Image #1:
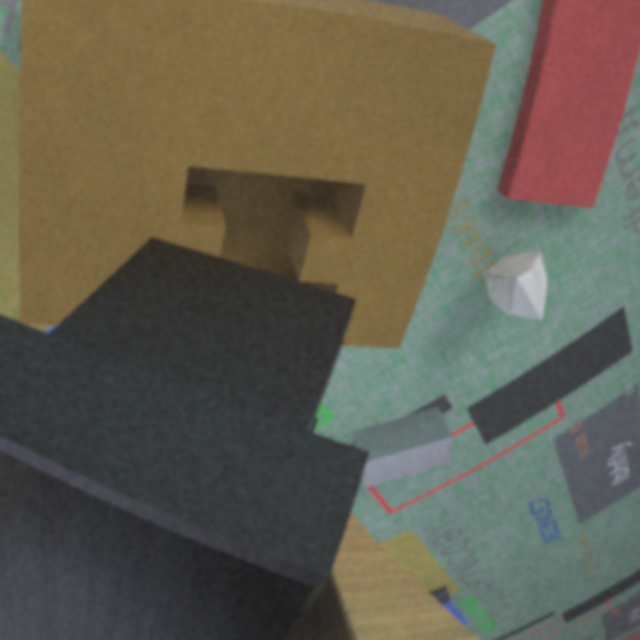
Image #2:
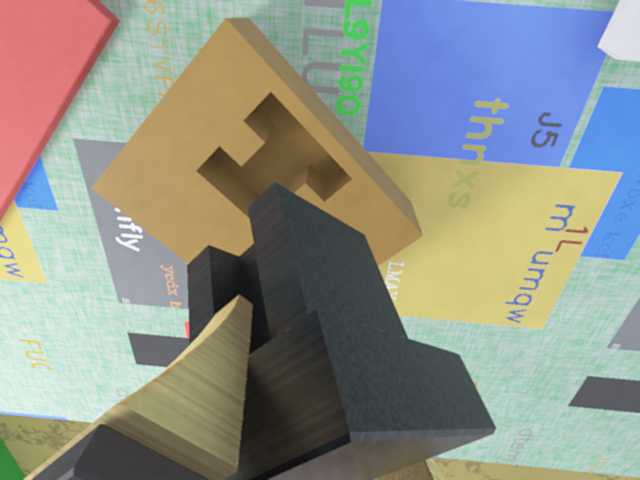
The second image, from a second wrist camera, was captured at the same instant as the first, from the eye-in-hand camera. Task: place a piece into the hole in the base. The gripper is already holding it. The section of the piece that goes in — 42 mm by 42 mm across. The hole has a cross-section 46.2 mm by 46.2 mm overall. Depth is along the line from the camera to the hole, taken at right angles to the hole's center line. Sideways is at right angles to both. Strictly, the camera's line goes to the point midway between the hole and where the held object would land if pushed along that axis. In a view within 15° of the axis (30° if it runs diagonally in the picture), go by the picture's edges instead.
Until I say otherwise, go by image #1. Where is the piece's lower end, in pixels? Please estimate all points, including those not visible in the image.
x=236, y=349
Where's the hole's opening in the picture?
x=263, y=254
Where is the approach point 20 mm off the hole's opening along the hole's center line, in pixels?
x=276, y=299
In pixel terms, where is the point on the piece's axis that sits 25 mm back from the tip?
x=189, y=424
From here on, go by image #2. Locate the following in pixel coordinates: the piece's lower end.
x=279, y=246
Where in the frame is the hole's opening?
x=273, y=174
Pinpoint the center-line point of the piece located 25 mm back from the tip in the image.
x=294, y=312
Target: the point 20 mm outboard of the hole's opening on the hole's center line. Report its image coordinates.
x=264, y=194
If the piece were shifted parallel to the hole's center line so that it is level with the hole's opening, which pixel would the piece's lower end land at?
x=293, y=195
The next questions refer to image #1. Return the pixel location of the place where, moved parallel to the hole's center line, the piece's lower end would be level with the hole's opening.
x=218, y=249
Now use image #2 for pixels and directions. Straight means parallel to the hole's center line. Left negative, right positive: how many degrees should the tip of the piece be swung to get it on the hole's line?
23°
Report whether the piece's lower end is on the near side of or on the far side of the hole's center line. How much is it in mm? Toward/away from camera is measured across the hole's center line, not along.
5.8 mm to the far side
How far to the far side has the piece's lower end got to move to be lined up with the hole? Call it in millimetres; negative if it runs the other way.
-5.8
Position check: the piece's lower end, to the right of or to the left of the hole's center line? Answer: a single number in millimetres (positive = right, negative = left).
10.8
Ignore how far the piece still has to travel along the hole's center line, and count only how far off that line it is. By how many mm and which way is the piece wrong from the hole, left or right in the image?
10.8 mm right
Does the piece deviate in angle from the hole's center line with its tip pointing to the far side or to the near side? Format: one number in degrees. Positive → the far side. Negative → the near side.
-13
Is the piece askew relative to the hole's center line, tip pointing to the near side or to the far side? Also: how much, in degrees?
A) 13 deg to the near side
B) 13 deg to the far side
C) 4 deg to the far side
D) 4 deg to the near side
A
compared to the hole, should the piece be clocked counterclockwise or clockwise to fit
clockwise
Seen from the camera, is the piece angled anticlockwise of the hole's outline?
Yes
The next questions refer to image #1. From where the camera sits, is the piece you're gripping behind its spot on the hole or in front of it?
In front
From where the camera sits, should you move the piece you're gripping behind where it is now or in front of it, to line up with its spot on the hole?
Behind
